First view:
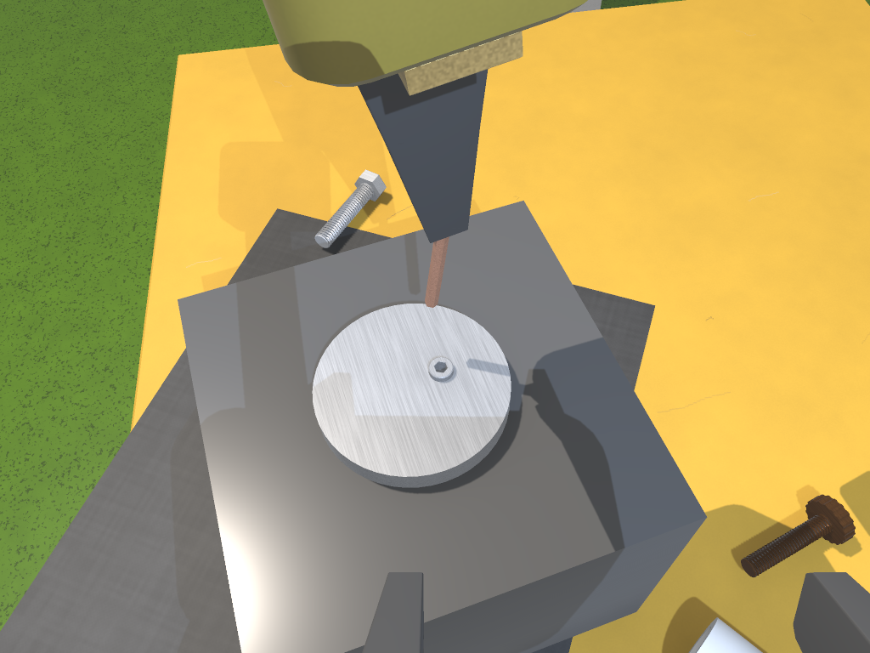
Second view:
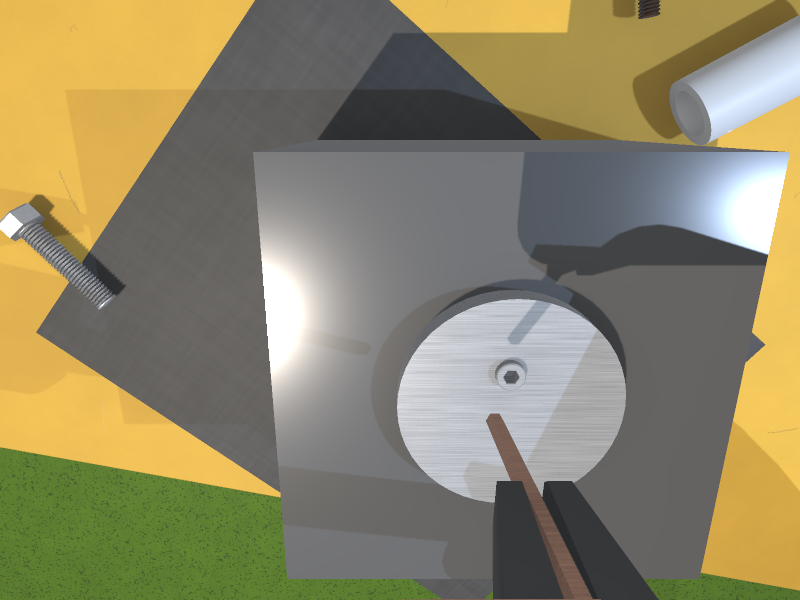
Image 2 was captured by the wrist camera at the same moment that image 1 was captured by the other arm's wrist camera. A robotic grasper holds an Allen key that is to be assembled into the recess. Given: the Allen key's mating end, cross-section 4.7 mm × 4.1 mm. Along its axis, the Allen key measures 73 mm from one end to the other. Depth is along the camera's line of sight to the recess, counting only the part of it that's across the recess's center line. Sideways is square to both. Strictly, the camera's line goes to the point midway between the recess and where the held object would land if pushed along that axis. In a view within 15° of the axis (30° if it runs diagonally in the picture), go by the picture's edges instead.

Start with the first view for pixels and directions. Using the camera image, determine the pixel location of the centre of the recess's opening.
(440, 366)
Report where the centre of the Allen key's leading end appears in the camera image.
(431, 303)
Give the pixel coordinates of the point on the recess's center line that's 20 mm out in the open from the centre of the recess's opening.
(439, 337)
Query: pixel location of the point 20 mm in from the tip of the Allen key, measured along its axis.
(437, 265)
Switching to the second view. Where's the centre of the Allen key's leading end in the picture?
(494, 420)
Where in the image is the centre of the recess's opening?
(511, 377)
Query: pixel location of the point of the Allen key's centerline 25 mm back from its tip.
(514, 463)
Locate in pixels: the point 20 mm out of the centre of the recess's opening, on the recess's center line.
(525, 409)
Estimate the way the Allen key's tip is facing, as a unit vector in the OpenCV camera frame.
[0.00, -0.16, 0.99]
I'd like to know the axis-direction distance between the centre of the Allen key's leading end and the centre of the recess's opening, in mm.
27.0
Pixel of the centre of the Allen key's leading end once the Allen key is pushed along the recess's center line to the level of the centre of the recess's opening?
(480, 375)
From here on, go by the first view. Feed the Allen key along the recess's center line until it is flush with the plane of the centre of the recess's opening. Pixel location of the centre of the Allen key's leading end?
(434, 345)
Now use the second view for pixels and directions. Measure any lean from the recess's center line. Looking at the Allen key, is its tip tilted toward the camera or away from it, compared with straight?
away
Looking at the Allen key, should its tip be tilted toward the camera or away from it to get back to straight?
toward
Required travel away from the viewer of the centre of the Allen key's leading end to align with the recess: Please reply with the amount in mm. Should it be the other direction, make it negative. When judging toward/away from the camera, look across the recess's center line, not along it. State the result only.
4.4
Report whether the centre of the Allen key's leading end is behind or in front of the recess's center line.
In front
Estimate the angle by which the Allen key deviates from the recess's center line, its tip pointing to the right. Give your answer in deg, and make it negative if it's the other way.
-3
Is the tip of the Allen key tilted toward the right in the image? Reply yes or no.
no
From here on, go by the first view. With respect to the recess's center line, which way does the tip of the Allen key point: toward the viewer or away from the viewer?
Toward
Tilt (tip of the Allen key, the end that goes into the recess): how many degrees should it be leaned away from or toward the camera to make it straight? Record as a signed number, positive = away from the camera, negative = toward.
2°
